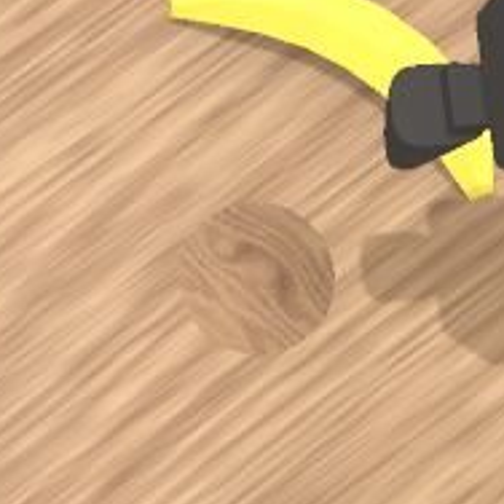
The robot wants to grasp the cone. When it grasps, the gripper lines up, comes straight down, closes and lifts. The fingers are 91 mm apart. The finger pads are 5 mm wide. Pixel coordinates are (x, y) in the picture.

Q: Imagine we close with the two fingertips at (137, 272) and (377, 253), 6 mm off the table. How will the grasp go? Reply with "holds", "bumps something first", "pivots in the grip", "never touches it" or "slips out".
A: slips out
